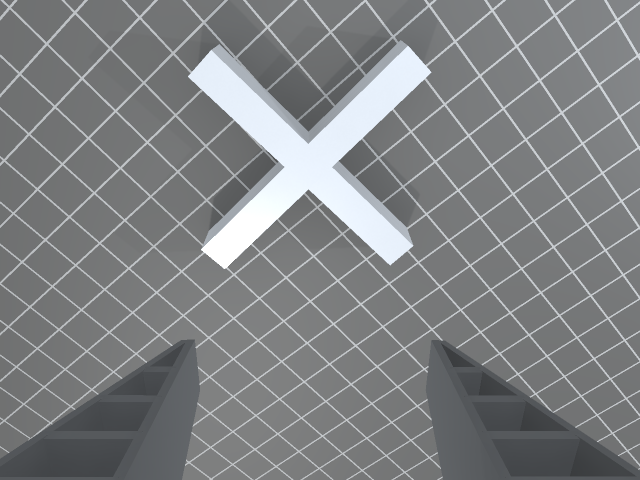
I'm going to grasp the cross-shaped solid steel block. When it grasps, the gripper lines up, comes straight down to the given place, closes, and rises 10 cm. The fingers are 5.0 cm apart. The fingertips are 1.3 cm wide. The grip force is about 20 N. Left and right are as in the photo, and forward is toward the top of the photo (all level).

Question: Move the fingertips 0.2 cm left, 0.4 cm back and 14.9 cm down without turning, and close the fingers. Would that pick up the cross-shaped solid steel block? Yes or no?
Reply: Yes

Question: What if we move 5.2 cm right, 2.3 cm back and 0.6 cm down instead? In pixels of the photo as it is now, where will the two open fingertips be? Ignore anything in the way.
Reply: (423, 424) and (627, 424)

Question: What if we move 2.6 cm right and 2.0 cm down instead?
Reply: (318, 313) and (517, 313)

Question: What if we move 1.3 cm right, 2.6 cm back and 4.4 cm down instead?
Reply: (275, 344) and (437, 344)

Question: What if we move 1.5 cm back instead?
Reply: (204, 419) and (422, 419)

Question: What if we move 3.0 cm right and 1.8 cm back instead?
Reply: (334, 429) and (550, 429)
